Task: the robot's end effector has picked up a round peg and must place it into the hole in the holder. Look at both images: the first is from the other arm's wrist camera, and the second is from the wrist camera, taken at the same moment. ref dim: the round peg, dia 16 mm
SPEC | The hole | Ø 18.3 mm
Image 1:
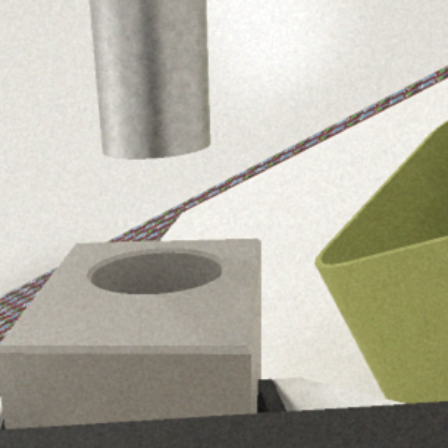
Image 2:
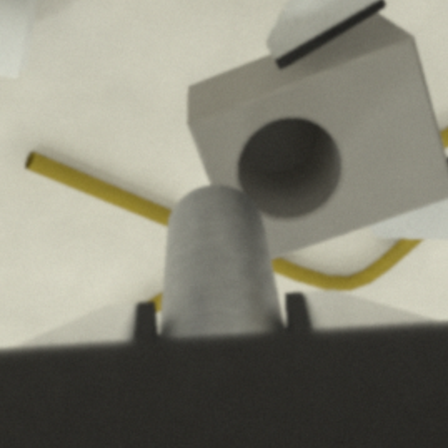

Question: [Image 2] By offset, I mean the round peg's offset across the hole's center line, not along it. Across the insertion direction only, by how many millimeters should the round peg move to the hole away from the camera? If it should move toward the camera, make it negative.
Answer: -3 mm
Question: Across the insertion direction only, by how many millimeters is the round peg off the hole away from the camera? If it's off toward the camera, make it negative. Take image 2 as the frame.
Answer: +3 mm
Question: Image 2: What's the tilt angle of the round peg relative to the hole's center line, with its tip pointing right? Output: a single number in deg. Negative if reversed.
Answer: 0
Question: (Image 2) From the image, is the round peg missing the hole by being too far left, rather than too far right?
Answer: Yes
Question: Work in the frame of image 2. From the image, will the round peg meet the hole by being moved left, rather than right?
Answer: No
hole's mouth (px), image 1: (155, 269)
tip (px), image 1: (156, 147)
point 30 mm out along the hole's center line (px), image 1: (141, 34)
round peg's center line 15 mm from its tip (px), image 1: (149, 36)
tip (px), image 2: (215, 231)
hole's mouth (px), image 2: (289, 169)
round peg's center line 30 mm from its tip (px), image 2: (220, 307)
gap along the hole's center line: 14 mm
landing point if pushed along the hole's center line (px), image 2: (213, 204)
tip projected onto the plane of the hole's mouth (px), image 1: (161, 238)
